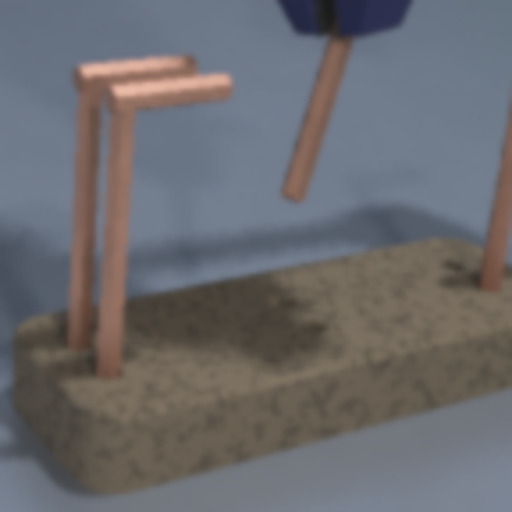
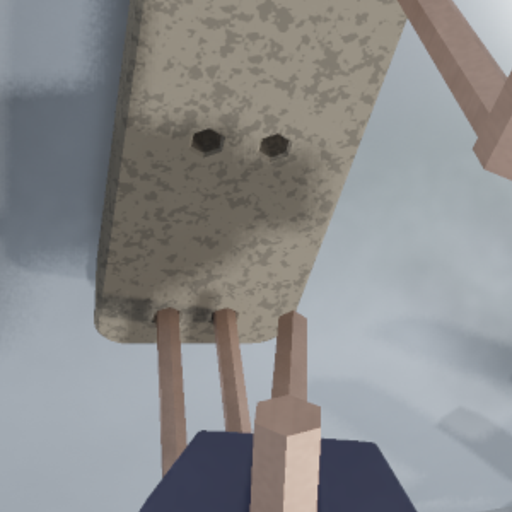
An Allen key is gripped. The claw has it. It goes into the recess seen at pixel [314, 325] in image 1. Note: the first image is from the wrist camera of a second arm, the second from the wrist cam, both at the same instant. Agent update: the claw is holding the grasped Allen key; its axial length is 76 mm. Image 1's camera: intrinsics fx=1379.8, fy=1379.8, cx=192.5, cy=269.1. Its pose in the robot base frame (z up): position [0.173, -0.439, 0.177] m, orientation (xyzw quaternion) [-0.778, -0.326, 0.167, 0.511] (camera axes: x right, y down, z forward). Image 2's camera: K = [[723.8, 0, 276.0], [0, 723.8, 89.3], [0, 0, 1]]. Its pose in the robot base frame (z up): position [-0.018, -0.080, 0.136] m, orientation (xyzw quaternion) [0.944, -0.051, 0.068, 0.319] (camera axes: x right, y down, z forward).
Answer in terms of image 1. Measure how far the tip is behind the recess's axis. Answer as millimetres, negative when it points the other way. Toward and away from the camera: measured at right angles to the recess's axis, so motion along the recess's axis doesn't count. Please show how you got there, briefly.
Image 1: tip at [291, 198], recess at [314, 325]
Image 2: tip at [292, 324], recess at [274, 147]
Let g be the gap along the axis, d the offset away from image 1's camera, and s the offset to the right in image 1
s ≈ -9.1 mm
In image 1 it looks 28.9 mm out along the axis: 0.89 g + 0.45 d + 0.01 s = 28.9
In image 2 it looks 32.5 mm out along the axis: 0.67 g - 0.65 d - 0.36 s = 32.5
Solving: g = 36.4 mm, d = -7.5 mm
Answer: -7.5
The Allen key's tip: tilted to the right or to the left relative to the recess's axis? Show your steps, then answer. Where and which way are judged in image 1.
Tip at [291, 198]
30 mm back along its center line: [328, 79]
If it were straight, that would be at [305, 76]
The difference has a component of 23.0 px to the right
At about 4.32 px/mm, that's 23.0 / 4.32 = 5.3 mm
Its tail end leans asin(5.3 / 30) = 10° that way, so its tip points to the left
Answer: Left
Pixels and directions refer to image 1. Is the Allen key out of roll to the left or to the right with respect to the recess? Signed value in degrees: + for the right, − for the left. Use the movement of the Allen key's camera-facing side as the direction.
+9
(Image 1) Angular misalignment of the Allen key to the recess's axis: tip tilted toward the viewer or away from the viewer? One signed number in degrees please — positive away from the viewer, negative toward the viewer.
-31
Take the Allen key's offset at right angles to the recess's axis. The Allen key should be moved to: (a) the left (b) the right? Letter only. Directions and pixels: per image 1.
b
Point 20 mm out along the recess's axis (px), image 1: [323, 253]
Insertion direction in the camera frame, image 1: [-0.07, 0.90, 0.42]
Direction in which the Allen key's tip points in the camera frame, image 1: [-0.30, 0.95, -0.09]
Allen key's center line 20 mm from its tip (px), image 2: [289, 379]
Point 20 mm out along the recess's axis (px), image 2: [290, 215]
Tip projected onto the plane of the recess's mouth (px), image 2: [263, 187]
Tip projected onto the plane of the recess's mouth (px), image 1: [276, 334]
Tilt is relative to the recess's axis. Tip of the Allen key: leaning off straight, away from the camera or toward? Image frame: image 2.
Away
